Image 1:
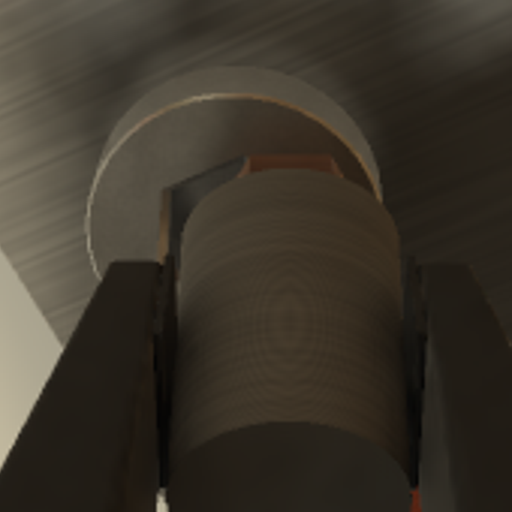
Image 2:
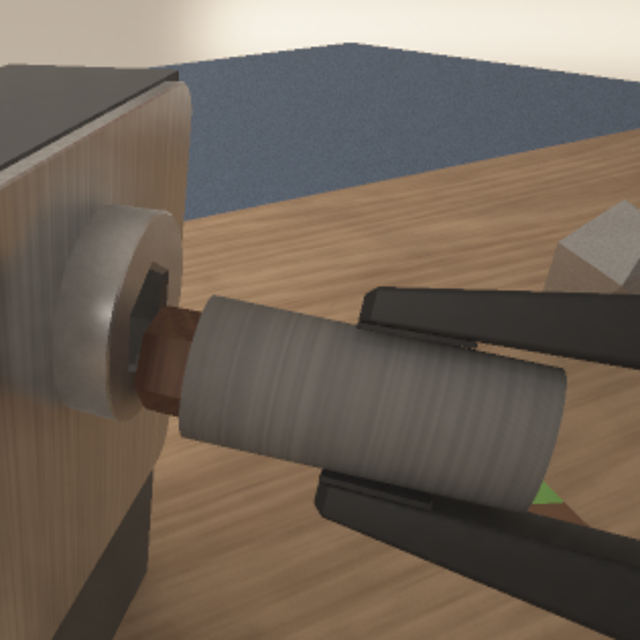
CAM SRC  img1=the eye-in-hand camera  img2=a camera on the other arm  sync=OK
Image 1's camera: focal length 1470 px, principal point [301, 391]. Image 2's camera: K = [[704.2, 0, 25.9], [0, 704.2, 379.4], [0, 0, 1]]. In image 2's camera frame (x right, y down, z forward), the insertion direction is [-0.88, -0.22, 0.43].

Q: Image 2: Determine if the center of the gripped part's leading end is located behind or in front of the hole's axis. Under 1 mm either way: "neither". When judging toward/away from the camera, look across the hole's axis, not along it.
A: Behind

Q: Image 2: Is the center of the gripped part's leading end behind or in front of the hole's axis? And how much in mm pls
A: Behind, 3.9 mm

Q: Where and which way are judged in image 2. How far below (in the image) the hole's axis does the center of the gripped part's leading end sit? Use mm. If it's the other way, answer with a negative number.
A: 6.3

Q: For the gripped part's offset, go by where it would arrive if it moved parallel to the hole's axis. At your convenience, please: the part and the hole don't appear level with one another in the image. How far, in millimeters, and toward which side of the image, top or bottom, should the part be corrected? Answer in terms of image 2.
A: Toward the top, 6.3 mm

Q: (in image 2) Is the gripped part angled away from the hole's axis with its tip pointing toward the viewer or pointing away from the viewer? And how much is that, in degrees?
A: 0°
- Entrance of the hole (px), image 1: [235, 236]
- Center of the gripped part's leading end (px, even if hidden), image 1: [290, 215]
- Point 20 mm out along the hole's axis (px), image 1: [229, 317]
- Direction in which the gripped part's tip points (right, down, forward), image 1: [0.00, -0.53, 0.85]
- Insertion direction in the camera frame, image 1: [0.00, -0.53, 0.85]
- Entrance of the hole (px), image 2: [149, 319]
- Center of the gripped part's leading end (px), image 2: [152, 357]
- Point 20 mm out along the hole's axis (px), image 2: [269, 342]
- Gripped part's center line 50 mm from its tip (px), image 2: [479, 428]
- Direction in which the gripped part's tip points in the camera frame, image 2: [-0.88, -0.22, 0.43]
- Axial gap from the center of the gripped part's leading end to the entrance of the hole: 0.8 mm
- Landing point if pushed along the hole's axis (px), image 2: [147, 356]
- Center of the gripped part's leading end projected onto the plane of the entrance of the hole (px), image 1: [290, 212]

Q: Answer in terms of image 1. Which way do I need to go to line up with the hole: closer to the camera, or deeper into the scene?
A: Deeper into the scene.

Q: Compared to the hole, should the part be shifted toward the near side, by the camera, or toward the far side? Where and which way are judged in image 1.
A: Toward the far side, 3.5 mm.

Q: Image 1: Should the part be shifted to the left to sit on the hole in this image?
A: Yes

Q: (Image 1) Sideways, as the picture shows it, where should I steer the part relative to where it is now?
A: Further left
